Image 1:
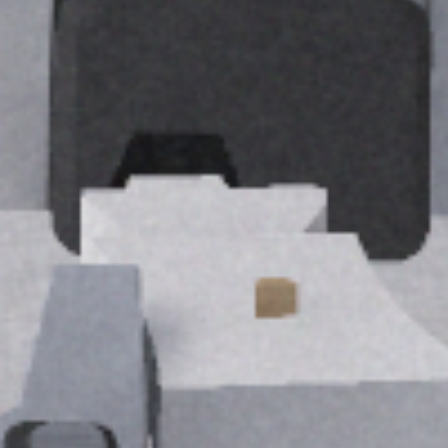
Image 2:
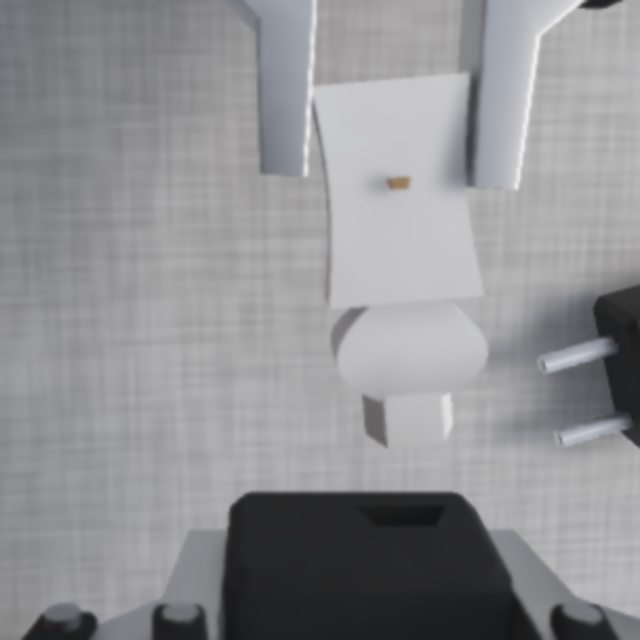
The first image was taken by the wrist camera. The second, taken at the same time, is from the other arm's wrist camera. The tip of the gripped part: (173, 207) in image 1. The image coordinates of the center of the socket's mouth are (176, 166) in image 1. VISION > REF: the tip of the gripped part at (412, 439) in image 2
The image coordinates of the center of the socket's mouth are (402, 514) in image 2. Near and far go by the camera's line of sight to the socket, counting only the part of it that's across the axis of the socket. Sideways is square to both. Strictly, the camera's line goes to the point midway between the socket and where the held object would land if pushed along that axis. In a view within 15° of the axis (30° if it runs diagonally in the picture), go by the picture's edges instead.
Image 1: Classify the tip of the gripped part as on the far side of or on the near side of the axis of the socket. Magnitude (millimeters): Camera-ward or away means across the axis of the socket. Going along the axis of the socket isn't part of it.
0 mm
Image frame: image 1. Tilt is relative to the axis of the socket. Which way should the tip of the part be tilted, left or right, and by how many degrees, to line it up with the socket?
Right, 5 degrees
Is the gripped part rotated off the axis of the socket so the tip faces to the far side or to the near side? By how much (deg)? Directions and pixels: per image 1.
near side, 2°
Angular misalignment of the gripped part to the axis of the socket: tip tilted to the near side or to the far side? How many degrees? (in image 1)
near side, 2°
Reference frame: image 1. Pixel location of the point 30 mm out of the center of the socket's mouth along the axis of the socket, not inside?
(211, 256)
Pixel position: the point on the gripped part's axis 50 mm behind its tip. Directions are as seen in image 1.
(303, 407)
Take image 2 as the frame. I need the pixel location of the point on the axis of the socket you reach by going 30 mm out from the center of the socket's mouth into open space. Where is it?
(405, 328)
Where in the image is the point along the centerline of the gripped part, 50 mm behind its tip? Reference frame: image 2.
(389, 123)
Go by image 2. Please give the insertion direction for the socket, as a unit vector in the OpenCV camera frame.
[0.00, 1.00, 0.09]
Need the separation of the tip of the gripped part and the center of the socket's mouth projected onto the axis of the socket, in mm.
12 mm
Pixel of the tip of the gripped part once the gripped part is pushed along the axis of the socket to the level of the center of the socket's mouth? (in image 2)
(411, 511)
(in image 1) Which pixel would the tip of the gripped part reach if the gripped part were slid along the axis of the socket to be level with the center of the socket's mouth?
(162, 174)
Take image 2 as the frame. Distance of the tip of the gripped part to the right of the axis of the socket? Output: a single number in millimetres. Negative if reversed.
1
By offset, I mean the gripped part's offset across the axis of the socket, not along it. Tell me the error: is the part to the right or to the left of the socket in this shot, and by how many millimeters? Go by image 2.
To the right, 1 millimeter
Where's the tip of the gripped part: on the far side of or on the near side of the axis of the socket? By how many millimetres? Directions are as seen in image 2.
far side, 1 mm
